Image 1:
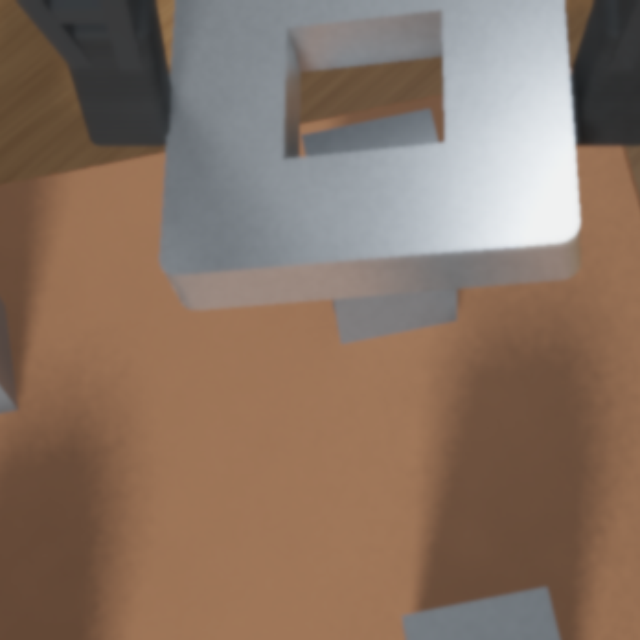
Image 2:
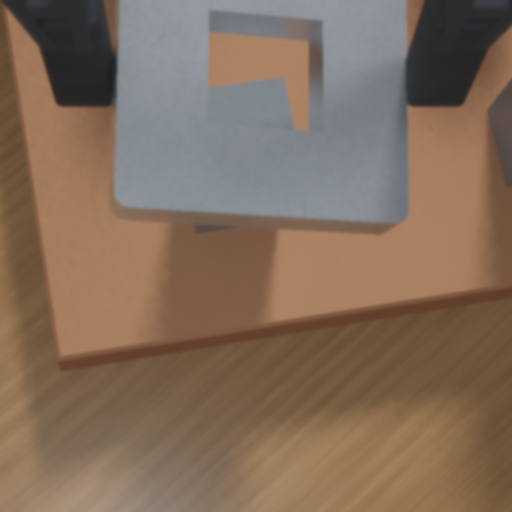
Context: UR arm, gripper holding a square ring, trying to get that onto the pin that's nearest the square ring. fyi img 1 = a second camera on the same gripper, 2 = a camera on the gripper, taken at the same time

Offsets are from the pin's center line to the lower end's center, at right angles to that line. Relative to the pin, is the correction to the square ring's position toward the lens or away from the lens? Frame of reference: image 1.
Away from the lens
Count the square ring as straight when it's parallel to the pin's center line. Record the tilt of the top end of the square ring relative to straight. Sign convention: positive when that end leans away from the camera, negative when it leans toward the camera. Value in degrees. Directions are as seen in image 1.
5°
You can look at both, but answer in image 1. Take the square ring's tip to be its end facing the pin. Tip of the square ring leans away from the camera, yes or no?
No
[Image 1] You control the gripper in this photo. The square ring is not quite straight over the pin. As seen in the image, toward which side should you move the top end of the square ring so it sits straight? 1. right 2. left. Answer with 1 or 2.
1
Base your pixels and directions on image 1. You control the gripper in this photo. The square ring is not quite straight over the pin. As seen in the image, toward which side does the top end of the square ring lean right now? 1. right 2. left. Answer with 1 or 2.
2
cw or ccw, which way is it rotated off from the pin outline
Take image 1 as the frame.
cw
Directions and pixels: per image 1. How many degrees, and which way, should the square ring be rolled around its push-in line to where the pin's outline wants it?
11° counterclockwise.
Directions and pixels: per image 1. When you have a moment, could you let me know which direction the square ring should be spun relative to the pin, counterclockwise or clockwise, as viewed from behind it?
Counterclockwise
